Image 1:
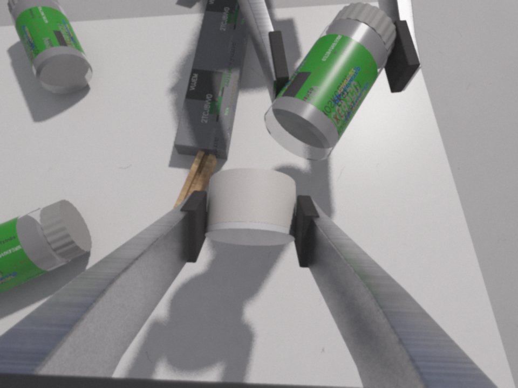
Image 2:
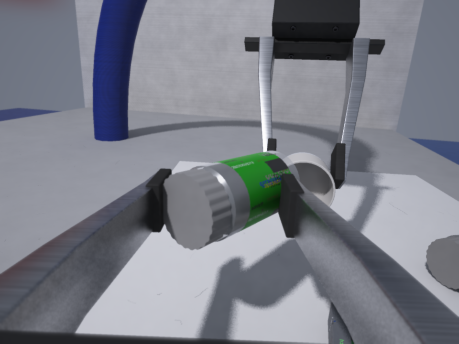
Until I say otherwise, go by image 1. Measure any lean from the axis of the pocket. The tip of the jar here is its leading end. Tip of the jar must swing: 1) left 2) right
2

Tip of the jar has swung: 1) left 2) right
1

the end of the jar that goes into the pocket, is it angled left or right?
left

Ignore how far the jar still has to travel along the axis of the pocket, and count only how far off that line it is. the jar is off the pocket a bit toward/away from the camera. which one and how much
toward, 11.4 mm

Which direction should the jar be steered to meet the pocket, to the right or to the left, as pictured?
It should be steered to the left.

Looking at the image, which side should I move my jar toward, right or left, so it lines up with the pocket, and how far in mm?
Left, 20.4 mm

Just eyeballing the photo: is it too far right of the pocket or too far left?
It's too far right.
